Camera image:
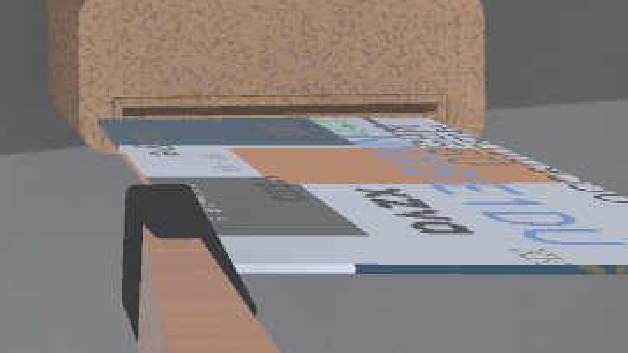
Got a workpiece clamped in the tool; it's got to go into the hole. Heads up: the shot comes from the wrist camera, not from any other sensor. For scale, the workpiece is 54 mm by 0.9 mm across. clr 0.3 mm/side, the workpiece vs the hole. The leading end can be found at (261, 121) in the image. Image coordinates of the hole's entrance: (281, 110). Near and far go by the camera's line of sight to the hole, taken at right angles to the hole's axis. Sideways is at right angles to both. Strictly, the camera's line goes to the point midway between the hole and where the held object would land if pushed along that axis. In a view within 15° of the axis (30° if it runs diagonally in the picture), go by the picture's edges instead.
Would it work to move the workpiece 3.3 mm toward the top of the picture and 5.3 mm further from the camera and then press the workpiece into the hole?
Not yet. Tilt the workpiece's tail end 4 degrees further from the camera, pivoting on its leading end. Then make that move, and guide it straight in.
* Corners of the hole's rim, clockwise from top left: (128, 107), (434, 103), (434, 112), (128, 116)
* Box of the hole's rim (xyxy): [128, 103, 434, 116]
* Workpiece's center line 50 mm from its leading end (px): (368, 187)
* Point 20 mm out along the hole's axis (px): (325, 134)
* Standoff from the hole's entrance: 8.3 mm
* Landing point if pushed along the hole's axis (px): (245, 111)
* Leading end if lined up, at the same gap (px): (298, 119)
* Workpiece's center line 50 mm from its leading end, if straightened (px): (391, 200)
